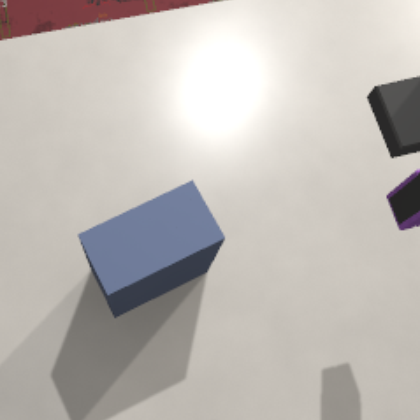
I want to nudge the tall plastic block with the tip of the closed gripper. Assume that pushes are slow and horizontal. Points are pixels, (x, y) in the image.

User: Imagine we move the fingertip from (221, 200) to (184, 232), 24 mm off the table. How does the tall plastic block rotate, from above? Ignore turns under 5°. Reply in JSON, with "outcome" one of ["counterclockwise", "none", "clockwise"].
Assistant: {"outcome": "none"}
